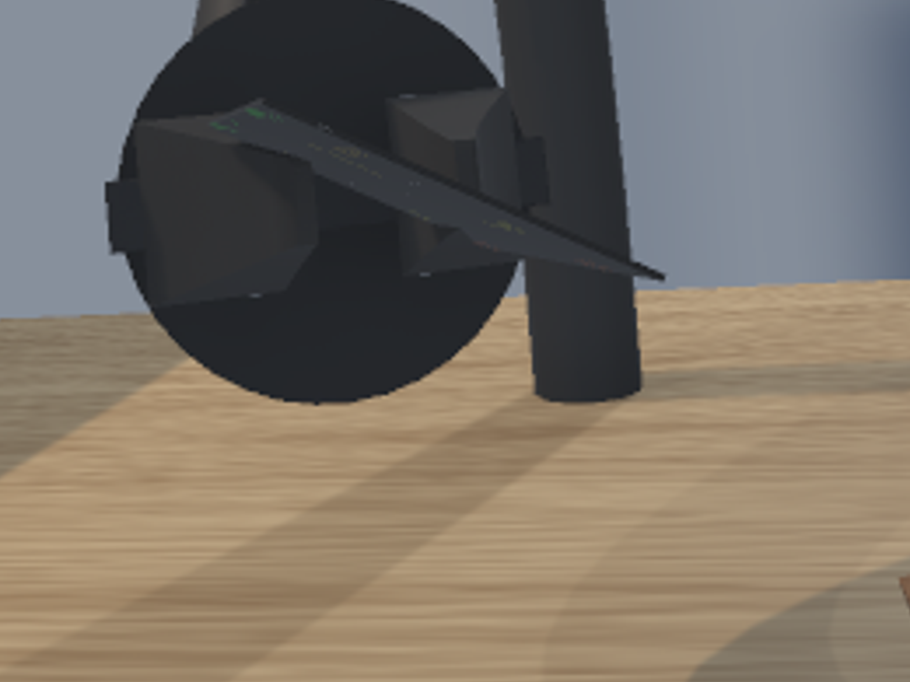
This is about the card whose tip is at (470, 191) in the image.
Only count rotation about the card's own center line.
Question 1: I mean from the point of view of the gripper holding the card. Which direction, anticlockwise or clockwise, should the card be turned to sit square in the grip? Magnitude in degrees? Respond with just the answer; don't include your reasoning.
29° clockwise
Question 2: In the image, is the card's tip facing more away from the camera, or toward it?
Toward
